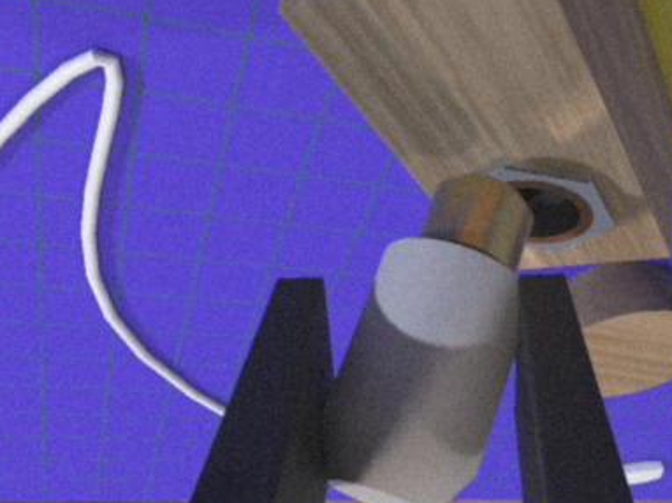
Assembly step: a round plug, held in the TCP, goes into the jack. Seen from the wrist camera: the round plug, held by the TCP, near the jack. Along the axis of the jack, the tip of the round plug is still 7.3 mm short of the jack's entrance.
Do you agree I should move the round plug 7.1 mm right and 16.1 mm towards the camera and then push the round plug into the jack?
Not yet. That move goes the wrong way. Tilt the round plug's rear end 10° right and 2° towards the camera, pivoting on its tip. Shift the round plug 7.1 mm right and 16.1 mm away from the camera. Then slide it straight in.
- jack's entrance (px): [533, 213]
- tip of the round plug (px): [488, 194]
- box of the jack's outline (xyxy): [487, 187, 580, 237]
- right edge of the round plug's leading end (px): [522, 204]
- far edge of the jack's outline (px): [529, 236]
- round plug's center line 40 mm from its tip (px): [395, 453]
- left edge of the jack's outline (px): [487, 207]
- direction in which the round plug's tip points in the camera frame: [0.31, -0.90, 0.29]
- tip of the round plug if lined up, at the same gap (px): [528, 253]
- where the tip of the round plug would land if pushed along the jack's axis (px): [494, 150]
